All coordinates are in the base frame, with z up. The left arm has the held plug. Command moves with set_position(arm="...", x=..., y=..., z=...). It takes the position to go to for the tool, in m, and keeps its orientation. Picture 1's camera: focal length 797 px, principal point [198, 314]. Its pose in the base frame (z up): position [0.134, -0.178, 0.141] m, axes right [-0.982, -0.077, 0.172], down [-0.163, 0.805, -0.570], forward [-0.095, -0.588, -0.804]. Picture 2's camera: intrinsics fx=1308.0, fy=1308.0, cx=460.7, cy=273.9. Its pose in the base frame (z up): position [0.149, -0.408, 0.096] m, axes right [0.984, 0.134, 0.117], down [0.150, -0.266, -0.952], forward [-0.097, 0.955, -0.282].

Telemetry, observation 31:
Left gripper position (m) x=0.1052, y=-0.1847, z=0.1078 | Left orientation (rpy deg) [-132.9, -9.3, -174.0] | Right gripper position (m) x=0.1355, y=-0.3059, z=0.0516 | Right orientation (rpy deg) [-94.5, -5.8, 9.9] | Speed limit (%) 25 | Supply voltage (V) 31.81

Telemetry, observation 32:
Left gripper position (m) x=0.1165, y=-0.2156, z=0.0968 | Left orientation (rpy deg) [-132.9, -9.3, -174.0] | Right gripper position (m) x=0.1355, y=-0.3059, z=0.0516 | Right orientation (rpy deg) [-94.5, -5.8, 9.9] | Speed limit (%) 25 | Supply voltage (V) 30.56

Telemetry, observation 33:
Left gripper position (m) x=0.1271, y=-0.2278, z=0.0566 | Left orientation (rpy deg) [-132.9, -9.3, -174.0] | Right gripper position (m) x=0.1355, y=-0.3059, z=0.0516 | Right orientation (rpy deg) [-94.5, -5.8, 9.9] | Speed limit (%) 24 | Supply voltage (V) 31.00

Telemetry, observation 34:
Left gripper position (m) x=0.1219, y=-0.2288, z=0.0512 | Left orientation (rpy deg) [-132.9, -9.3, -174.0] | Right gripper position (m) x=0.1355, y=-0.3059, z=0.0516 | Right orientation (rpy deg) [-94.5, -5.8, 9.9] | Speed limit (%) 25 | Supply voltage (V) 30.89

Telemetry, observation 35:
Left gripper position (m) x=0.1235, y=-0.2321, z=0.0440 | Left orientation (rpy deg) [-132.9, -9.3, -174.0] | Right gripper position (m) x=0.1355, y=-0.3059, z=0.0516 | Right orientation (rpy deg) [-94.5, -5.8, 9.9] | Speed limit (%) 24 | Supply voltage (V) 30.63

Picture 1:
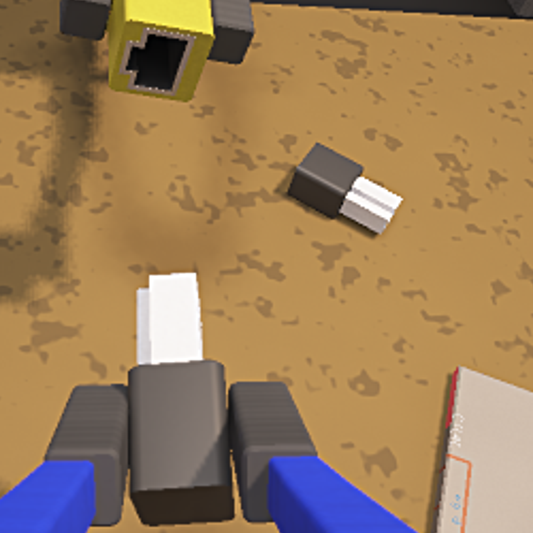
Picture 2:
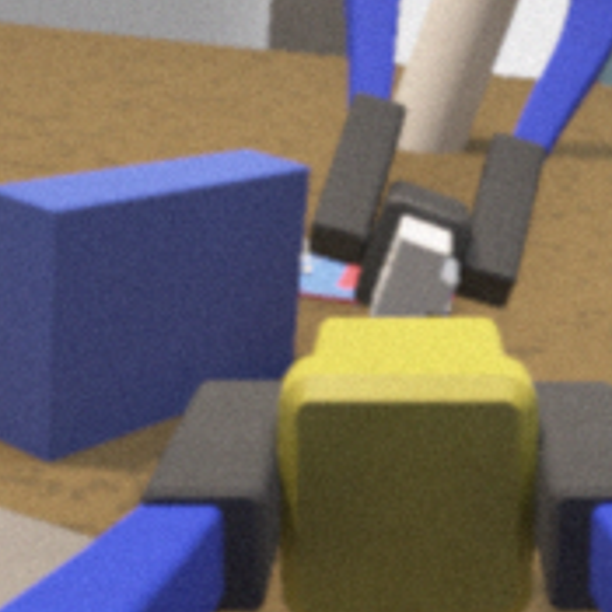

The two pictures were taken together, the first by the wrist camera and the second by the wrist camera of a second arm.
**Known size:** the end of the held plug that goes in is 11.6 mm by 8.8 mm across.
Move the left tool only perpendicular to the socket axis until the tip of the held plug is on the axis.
set_position(arm="left", x=0.1235, y=-0.2321, z=0.0439)

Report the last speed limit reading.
24%
